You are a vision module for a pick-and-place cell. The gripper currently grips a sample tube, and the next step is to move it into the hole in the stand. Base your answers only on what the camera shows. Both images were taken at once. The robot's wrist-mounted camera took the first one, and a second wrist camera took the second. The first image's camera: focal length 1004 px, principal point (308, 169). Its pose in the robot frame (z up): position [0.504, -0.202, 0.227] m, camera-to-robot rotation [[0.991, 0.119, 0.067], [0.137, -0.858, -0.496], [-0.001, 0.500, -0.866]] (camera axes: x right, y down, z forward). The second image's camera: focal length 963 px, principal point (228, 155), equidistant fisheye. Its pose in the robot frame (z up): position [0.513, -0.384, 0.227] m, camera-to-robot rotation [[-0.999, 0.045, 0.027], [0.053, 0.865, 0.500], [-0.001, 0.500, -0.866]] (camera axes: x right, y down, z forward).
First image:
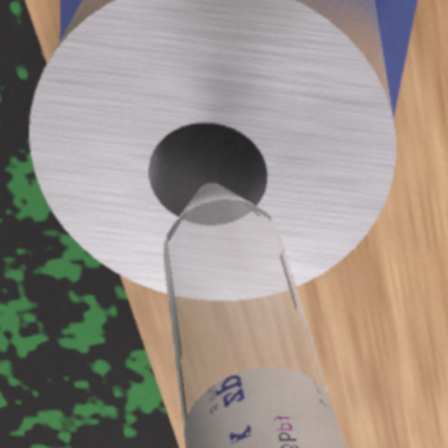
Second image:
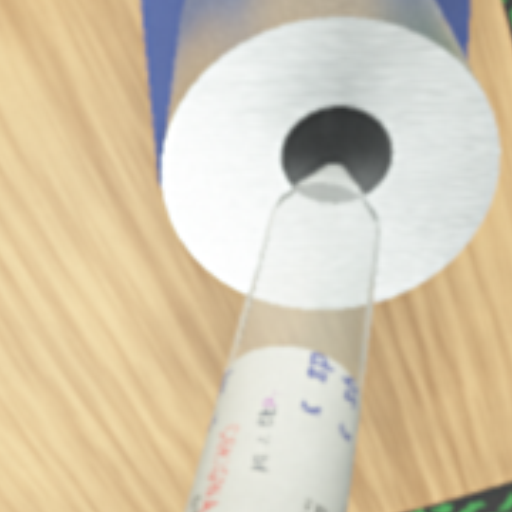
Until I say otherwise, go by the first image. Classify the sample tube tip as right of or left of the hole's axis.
Right
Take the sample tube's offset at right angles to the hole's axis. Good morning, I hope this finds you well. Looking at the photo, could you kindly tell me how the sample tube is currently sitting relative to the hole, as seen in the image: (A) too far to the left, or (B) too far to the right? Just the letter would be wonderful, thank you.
B
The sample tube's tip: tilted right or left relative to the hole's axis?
Left
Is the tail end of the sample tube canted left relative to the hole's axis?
No
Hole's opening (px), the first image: (208, 175)
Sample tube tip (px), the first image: (211, 194)
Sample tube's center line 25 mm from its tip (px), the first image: (229, 280)
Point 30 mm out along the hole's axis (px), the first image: (190, 275)
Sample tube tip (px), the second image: (334, 175)
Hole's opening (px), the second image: (336, 156)
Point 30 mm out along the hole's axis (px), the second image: (354, 250)
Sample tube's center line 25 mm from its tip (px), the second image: (318, 259)
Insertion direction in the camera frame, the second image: [0.00, -0.50, 0.87]
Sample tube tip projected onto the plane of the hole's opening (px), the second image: (331, 157)
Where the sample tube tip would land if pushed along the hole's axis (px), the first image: (214, 175)
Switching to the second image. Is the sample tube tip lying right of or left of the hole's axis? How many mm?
1 mm left
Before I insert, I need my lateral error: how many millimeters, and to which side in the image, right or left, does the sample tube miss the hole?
1 mm, left
